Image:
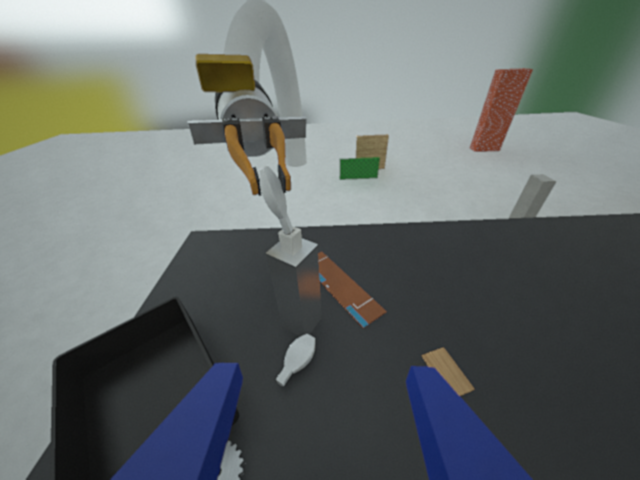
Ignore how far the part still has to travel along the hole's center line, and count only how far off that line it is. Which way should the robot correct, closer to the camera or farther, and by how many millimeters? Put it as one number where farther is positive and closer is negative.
+6.3 mm

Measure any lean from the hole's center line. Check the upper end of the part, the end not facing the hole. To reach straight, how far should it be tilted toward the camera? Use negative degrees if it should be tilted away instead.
14°

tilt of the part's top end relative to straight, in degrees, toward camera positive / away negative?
-14°

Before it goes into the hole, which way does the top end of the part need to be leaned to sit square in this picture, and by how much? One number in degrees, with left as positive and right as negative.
-13°

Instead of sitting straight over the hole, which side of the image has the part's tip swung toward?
Right
